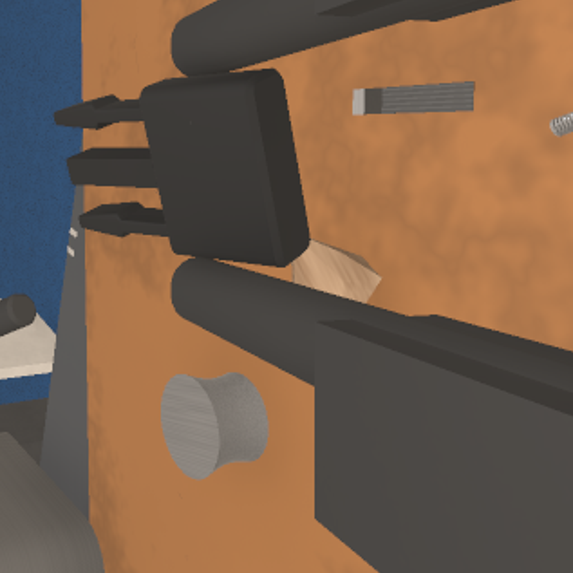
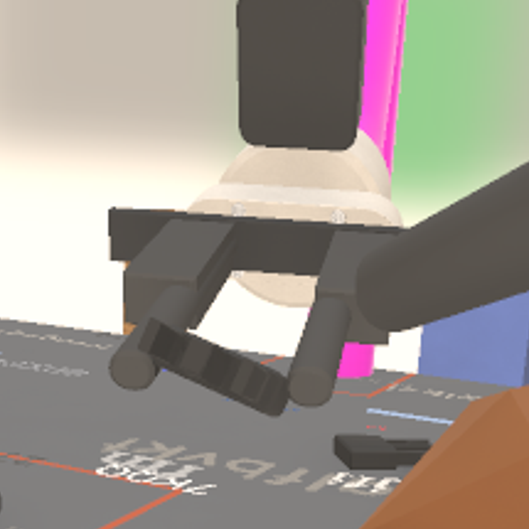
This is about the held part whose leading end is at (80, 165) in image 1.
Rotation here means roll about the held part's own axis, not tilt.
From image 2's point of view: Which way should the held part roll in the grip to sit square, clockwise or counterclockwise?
counterclockwise

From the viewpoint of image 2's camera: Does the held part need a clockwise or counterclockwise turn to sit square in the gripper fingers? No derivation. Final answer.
counterclockwise

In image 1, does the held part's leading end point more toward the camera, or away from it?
away
